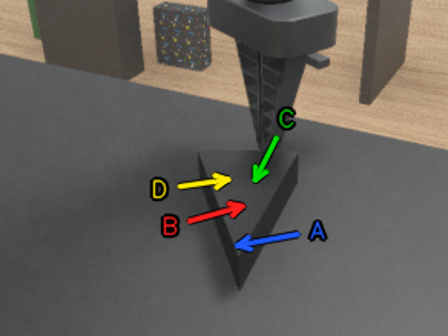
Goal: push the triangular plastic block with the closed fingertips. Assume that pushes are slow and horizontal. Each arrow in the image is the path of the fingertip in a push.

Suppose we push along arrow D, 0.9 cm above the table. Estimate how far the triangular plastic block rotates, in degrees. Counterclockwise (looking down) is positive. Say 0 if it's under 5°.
-24
